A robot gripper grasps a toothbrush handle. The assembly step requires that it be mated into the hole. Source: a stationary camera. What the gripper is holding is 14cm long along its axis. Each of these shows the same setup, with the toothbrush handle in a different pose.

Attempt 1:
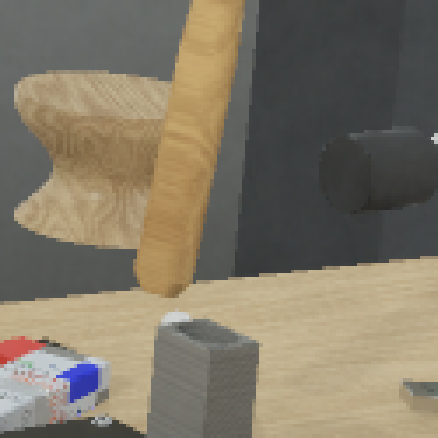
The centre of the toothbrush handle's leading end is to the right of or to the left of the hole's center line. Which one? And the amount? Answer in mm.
Left, 12.1 mm
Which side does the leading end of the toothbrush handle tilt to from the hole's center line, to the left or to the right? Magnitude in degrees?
Left, 6 deg
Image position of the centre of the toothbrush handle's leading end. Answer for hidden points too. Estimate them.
x=159, y=293
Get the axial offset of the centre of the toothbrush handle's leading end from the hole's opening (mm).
2.0 mm

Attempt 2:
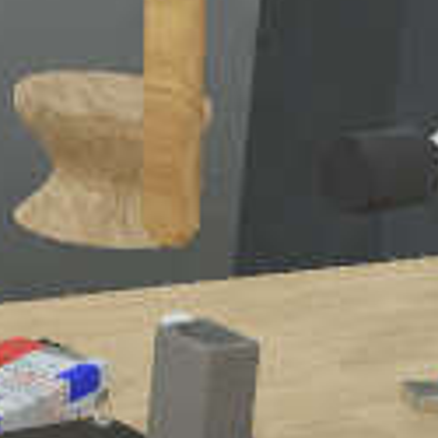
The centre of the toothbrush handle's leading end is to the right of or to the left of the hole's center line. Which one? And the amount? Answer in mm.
Left, 10.9 mm
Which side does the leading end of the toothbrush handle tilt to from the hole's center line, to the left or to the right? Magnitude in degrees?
Right, 4 deg
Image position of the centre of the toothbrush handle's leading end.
x=169, y=241
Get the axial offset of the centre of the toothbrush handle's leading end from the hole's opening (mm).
17.1 mm

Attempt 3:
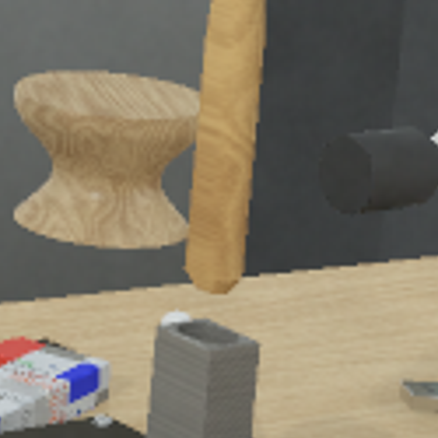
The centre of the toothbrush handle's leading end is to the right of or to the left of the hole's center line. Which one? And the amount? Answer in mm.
Left, 0.1 mm
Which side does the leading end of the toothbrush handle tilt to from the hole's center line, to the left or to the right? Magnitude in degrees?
0 deg
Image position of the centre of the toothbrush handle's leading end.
x=211, y=288
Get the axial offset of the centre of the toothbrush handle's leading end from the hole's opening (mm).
10.5 mm

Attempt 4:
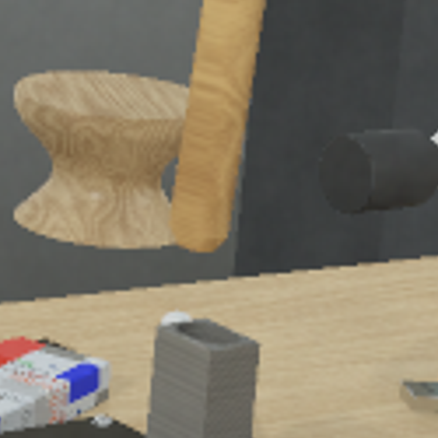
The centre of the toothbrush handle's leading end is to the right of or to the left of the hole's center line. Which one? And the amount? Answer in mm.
Left, 4.8 mm
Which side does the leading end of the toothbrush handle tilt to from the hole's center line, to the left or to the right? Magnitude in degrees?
Left, 3 deg
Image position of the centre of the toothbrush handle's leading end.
x=195, y=247
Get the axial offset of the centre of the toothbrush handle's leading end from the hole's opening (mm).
19.3 mm

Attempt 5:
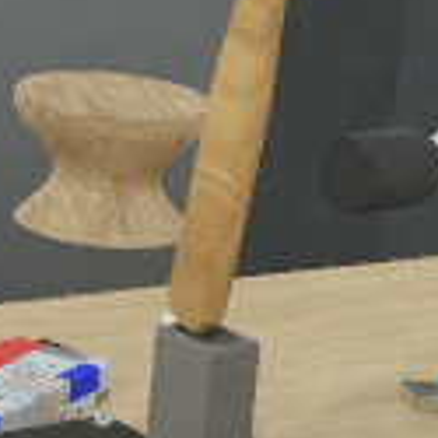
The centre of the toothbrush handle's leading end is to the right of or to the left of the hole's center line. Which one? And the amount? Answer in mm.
Left, 3.8 mm
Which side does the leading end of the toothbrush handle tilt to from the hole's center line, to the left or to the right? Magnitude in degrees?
Left, 6 deg
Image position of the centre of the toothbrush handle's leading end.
x=192, y=323
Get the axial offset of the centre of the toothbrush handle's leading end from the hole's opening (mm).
0.9 mm

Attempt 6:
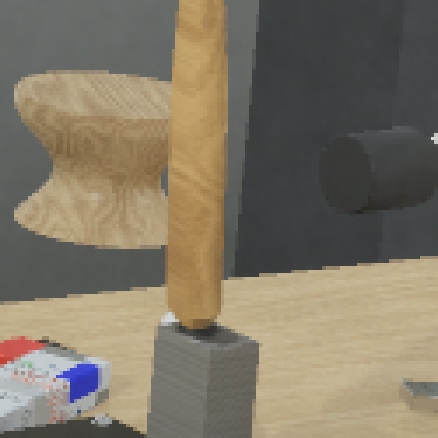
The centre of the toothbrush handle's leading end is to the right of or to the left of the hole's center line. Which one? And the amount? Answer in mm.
Left, 3.7 mm
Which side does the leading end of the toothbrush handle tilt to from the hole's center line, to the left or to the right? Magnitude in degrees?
Right, 4 deg
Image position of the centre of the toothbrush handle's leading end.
x=193, y=321
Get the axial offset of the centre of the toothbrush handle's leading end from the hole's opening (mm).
1.0 mm

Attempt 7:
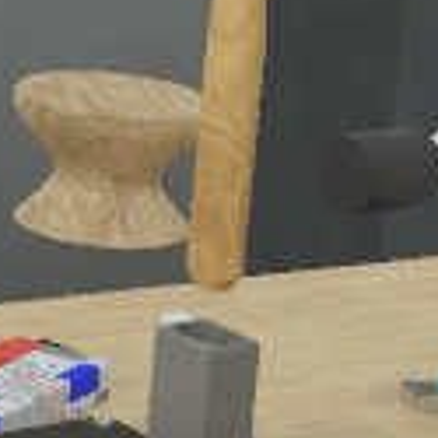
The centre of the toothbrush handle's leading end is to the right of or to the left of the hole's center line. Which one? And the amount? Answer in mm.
0.0 mm
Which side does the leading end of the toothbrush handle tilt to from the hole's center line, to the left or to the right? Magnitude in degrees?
0 deg
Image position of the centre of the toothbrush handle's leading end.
x=212, y=287
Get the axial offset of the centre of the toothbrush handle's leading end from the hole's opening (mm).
10.8 mm

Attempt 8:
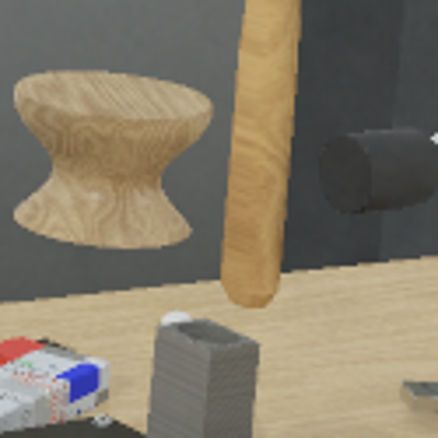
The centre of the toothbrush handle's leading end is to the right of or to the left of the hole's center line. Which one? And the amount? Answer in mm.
Right, 8.2 mm
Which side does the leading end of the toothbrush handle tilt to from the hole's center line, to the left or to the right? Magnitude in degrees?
Right, 1 deg
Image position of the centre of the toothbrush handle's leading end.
x=247, y=303
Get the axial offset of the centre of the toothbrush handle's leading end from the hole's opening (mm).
10.8 mm
